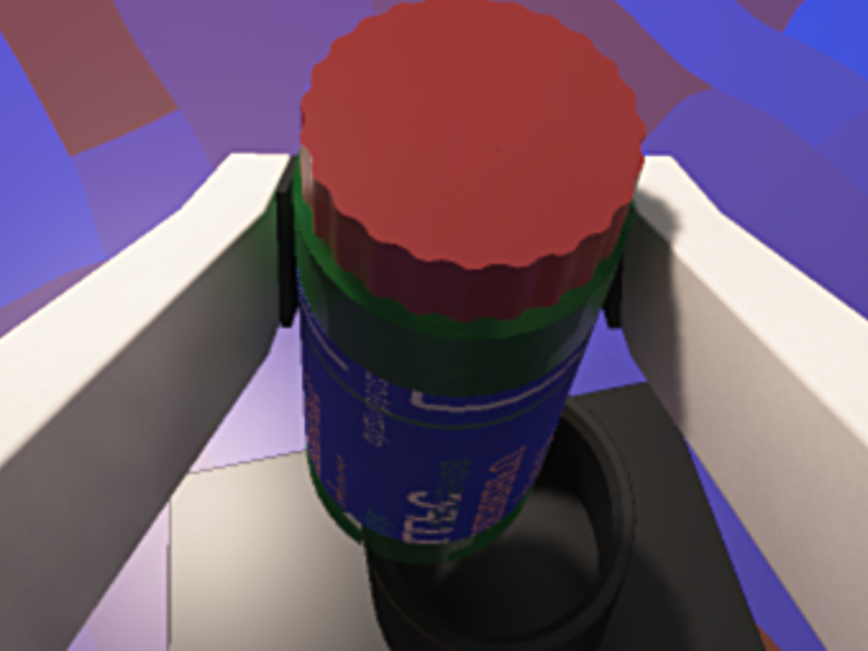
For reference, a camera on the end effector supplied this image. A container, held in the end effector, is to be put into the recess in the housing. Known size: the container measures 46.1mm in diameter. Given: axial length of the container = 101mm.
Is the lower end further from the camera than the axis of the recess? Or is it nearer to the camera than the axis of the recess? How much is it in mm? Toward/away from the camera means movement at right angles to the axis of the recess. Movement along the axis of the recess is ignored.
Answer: 3 mm further

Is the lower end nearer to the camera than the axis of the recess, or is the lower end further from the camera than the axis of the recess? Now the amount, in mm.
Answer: 3 mm further

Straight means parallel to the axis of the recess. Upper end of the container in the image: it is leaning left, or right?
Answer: right

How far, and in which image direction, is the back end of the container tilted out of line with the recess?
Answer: 4.7° to the right

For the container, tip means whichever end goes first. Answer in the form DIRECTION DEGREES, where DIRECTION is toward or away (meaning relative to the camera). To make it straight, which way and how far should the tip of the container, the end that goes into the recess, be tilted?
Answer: toward 2.0

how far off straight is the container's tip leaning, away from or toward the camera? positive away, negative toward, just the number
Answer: +2.0°
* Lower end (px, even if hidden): (423, 439)
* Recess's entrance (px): (497, 499)
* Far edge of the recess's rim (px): (497, 388)
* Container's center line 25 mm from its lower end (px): (432, 382)
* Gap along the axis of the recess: 21 mm
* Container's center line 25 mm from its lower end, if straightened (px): (421, 377)
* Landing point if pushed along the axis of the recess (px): (424, 482)
